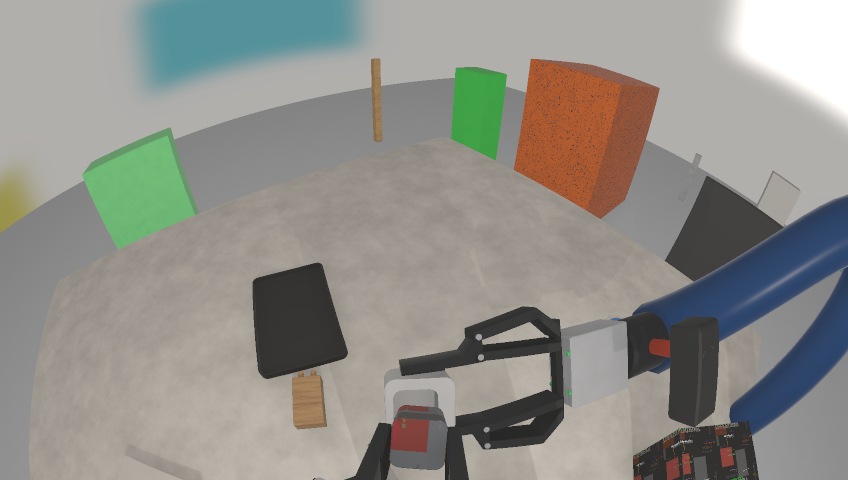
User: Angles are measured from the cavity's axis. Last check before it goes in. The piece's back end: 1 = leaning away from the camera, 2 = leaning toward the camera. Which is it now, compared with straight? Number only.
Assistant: 2

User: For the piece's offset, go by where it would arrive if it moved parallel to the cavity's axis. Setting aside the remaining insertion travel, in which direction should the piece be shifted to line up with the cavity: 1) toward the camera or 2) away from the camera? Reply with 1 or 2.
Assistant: 1

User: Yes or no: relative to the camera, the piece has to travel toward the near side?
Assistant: Yes

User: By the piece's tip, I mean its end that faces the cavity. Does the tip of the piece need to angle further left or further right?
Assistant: Further left

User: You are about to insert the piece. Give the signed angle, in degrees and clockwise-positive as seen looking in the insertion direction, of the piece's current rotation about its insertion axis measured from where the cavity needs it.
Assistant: +5.7°

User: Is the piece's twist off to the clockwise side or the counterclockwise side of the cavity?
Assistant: clockwise

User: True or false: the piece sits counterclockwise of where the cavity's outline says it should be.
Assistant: False.
